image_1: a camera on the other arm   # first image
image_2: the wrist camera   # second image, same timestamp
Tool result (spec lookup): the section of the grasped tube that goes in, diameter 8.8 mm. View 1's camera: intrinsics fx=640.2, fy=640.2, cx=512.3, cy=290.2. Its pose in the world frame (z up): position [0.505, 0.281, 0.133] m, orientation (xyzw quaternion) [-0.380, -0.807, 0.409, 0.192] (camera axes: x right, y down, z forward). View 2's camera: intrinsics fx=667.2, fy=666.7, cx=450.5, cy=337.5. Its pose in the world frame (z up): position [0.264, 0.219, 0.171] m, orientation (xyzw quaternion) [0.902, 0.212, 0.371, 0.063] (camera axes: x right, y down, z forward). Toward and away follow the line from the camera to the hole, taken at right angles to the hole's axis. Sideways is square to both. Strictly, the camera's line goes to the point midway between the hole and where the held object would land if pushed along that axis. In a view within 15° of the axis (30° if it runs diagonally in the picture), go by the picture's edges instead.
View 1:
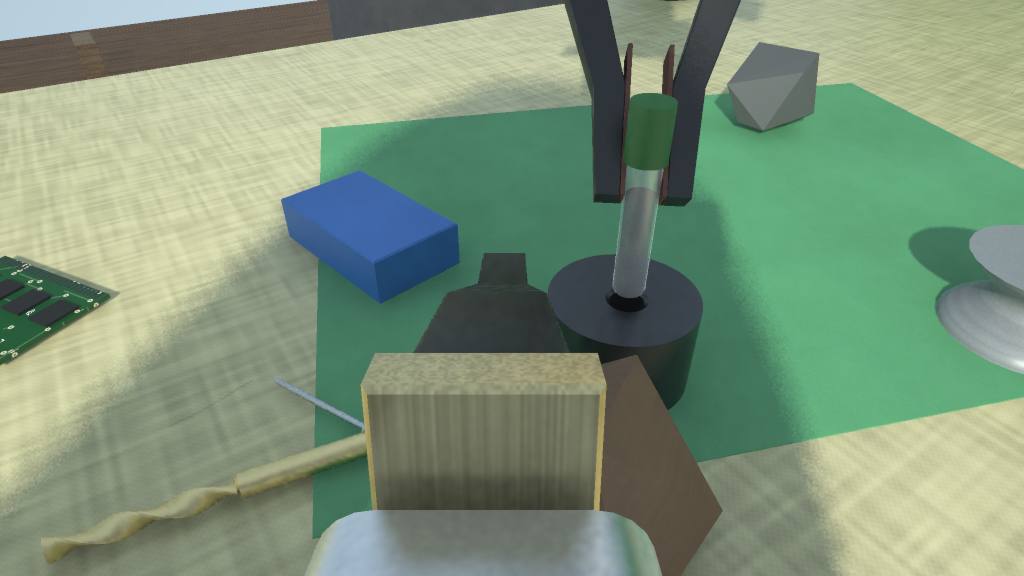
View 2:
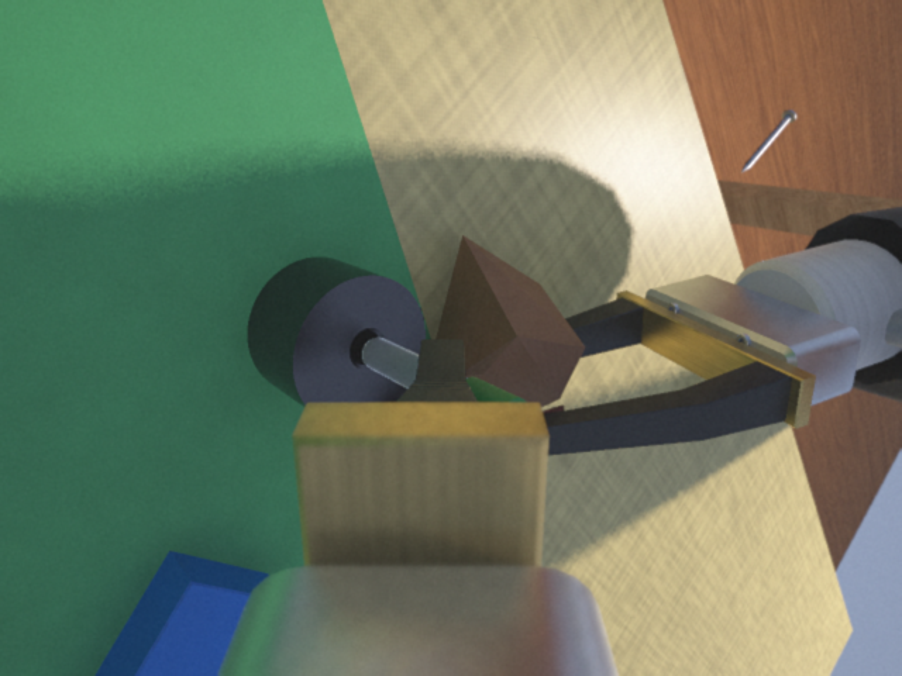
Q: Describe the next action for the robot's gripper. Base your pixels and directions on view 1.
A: It's lined up and straight, so push it straight in.
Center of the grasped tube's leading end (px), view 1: (628, 289)
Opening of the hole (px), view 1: (627, 298)
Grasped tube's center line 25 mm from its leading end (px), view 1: (639, 208)
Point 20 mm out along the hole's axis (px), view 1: (635, 236)
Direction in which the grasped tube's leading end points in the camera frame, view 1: [0.00, 0.80, 0.60]
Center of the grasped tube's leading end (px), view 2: (374, 352)
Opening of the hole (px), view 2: (367, 348)
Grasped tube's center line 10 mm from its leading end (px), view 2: (396, 363)
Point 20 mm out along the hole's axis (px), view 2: (411, 371)
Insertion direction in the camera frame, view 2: [-0.64, -0.27, 0.72]
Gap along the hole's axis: 3.3 mm
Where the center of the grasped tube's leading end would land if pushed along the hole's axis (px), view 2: (367, 348)
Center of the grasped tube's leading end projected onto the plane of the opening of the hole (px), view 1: (627, 298)

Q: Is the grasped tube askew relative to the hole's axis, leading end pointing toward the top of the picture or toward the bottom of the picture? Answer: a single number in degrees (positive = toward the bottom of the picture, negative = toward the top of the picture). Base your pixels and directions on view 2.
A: 0

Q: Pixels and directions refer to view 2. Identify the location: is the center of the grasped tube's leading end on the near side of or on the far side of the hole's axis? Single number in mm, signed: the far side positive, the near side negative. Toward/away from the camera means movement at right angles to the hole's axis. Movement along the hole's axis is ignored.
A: 0.0
